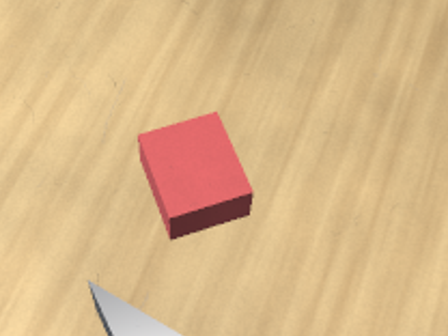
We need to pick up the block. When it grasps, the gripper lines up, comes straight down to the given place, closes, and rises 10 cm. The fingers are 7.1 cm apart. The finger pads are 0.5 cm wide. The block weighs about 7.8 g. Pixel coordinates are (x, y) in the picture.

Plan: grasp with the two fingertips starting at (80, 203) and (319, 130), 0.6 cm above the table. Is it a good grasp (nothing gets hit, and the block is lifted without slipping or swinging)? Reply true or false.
true
